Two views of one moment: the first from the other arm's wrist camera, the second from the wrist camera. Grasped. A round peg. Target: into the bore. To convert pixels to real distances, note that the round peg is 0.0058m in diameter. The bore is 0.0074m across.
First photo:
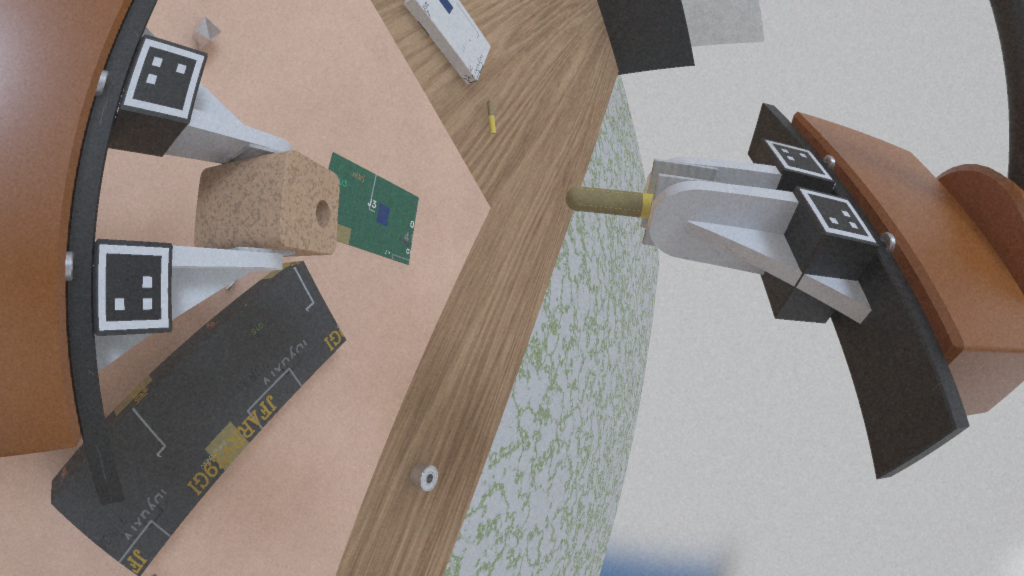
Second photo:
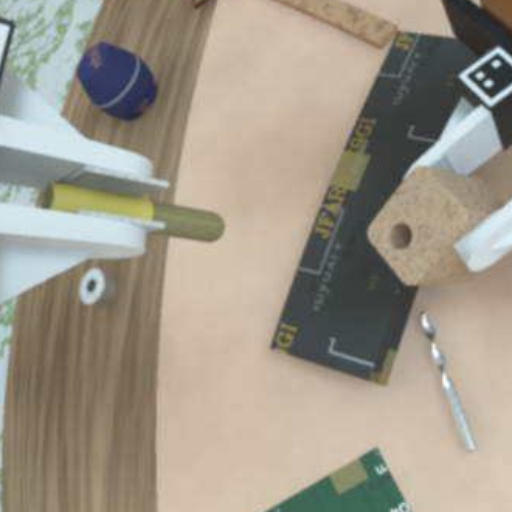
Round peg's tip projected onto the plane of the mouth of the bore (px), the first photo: (320, 207)
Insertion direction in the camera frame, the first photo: [-1.00, 0.00, 0.04]
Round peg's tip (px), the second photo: (221, 229)
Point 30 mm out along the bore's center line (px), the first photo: (430, 207)
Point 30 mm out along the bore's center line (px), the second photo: (325, 233)
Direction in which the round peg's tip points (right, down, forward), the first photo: [-0.99, -0.10, 0.12]
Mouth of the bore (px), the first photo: (323, 213)
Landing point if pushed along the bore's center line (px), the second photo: (407, 235)
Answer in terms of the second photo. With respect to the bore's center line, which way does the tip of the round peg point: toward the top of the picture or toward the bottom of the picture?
Down
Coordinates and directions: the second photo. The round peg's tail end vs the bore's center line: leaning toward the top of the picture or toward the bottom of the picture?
Up
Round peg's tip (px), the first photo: (565, 197)
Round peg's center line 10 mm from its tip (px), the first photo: (608, 201)
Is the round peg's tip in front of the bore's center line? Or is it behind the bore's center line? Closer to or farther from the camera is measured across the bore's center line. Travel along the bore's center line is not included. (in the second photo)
In front
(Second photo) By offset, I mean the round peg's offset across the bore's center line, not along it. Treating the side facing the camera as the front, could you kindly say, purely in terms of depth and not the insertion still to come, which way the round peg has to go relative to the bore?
Toward the back
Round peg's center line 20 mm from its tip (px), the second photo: (133, 214)
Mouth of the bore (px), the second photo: (400, 236)
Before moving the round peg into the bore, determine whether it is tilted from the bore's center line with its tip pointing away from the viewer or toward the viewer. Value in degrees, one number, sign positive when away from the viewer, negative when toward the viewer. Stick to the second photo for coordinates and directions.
-1.1
